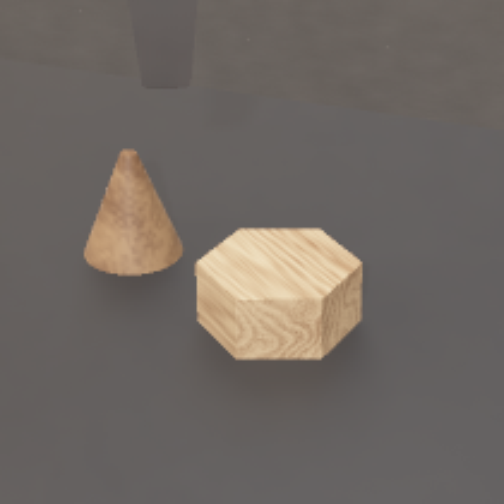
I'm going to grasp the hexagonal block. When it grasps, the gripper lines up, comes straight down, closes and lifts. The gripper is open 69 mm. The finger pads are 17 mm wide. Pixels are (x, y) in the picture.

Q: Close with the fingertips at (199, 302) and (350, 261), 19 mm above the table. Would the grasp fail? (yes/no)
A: no
